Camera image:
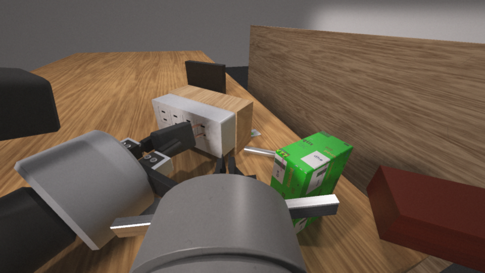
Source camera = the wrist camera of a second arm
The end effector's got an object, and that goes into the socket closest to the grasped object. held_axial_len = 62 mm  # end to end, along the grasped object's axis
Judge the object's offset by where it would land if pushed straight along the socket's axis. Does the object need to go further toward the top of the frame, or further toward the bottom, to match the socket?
Further toward the bottom
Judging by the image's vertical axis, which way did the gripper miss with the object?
Up
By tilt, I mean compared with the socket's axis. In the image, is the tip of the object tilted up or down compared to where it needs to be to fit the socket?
down
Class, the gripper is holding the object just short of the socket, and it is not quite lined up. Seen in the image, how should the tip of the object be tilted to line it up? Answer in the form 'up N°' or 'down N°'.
up 8°
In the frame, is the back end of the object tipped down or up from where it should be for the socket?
up
